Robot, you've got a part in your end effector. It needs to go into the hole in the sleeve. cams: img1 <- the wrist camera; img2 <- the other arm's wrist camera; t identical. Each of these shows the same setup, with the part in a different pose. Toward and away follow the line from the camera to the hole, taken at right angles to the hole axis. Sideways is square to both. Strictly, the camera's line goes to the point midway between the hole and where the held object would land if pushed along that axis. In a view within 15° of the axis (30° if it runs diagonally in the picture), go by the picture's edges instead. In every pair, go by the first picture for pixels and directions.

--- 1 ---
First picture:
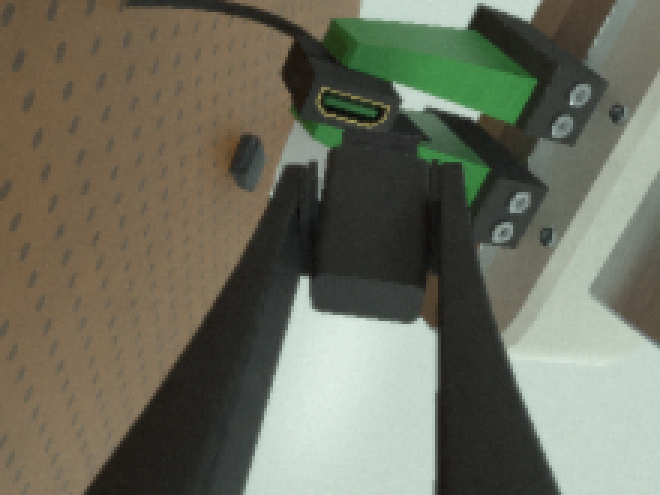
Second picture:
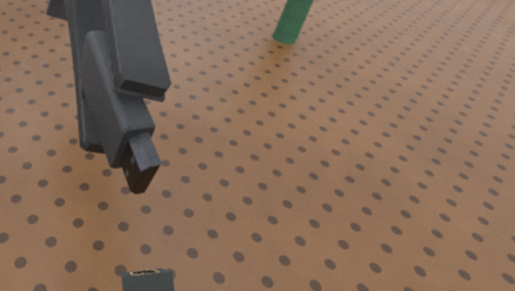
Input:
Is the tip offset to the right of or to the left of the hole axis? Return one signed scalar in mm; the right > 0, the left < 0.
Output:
1.7
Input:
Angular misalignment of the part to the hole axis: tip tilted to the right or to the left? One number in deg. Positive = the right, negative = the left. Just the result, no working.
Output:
18
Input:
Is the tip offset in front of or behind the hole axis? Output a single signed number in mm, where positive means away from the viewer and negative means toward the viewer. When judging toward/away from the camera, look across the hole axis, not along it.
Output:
-1.8

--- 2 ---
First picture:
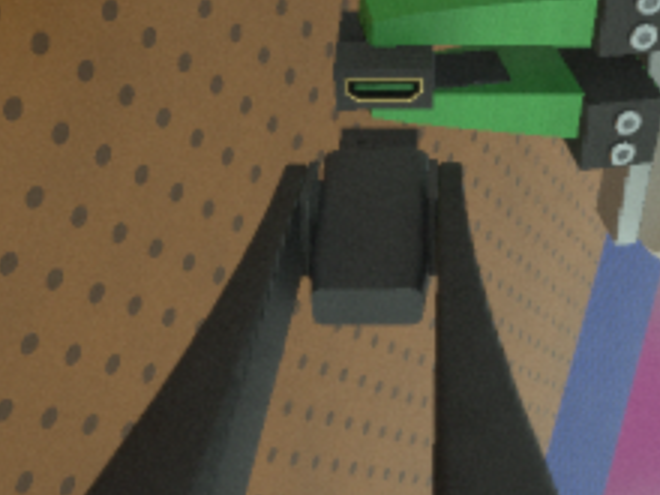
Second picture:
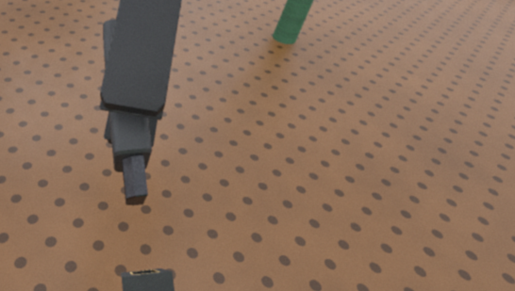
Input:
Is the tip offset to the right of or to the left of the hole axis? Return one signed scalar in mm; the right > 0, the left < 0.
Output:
0.0
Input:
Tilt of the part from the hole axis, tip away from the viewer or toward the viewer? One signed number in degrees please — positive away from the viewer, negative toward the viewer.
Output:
0
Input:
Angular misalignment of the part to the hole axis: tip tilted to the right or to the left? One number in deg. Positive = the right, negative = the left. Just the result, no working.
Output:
0
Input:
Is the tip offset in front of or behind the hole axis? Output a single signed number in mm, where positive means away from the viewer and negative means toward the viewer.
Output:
0.0

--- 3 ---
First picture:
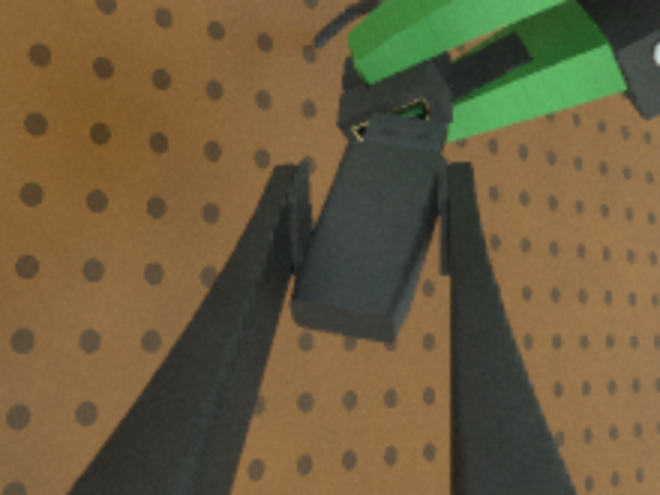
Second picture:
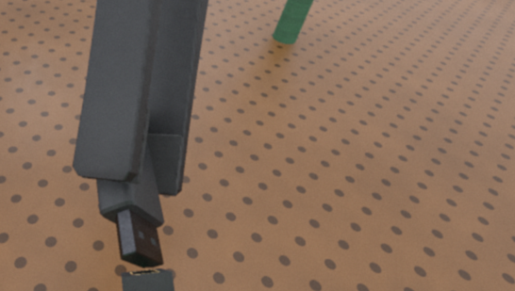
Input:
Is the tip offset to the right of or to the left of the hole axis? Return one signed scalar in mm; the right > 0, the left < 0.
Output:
3.1
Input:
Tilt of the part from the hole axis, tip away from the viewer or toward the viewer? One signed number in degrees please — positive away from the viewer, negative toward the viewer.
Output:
-11
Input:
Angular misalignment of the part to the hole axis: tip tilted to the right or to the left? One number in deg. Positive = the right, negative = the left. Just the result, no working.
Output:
13
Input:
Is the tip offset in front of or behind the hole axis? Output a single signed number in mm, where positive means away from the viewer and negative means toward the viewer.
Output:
-1.4

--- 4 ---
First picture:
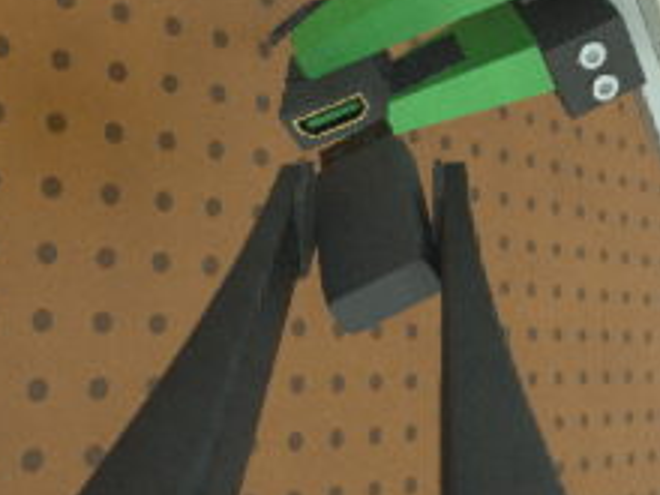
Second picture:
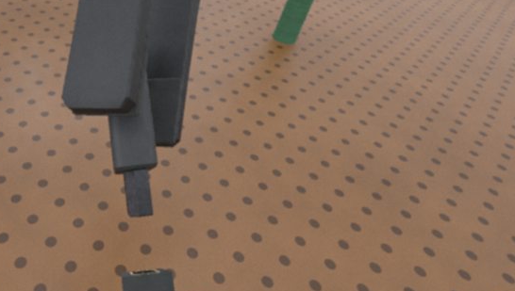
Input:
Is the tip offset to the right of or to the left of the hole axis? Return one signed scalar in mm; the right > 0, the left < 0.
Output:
5.2
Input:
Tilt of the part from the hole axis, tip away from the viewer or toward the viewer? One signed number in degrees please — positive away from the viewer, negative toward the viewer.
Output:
5
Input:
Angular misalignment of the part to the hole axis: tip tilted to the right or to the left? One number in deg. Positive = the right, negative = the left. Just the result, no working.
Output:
-9
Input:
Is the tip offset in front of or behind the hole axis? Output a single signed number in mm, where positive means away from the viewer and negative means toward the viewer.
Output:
-3.6
